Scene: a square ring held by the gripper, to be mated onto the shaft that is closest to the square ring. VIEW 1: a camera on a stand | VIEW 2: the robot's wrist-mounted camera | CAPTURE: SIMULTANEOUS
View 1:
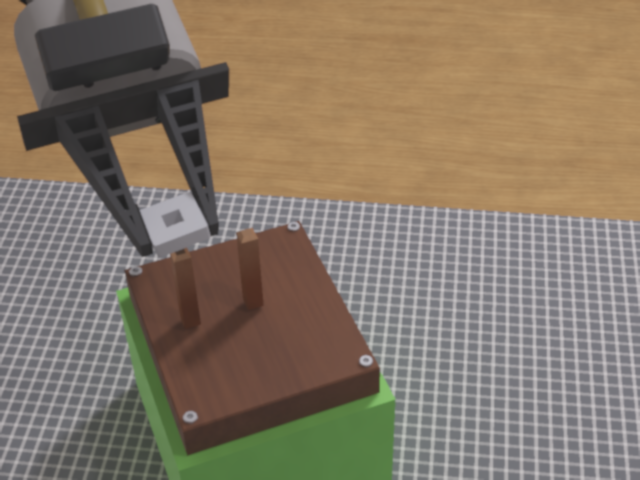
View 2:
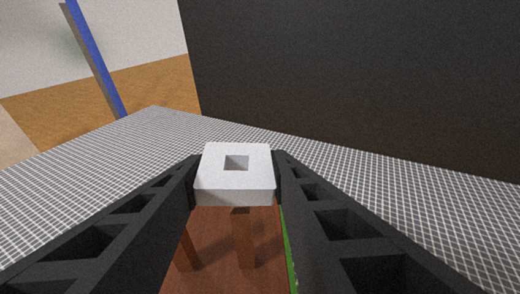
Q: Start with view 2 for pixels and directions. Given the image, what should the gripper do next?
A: Swing the square ring's back end 5.6° to the left, pivoting on its bottom. Then push it straight on.

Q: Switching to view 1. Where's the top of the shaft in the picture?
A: [179, 251]

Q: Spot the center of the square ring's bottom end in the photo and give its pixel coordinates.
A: [176, 230]

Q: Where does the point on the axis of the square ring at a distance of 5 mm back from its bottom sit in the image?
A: [174, 223]

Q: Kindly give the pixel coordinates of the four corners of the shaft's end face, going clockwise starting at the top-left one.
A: [173, 249], [183, 246], [185, 253], [176, 255]

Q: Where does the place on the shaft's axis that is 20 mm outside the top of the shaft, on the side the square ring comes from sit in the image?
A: [175, 221]

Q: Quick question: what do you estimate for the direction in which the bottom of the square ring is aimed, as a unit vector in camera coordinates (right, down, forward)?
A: [0.12, 0.68, 0.72]

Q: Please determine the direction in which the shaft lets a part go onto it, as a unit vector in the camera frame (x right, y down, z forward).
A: [0.02, 0.71, 0.70]

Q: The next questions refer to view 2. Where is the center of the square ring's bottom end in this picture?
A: [236, 179]

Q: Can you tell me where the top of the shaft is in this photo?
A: [239, 202]

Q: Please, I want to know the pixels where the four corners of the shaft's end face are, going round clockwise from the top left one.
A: [234, 198], [245, 198], [245, 207], [233, 207]

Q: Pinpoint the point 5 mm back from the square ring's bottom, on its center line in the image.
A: [236, 169]

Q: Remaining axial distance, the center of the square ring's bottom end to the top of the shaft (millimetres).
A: 14.0 mm

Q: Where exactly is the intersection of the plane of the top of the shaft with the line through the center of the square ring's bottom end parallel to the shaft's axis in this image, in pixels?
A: [239, 202]

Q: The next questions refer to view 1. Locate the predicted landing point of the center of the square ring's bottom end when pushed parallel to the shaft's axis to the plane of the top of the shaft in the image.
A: [179, 251]
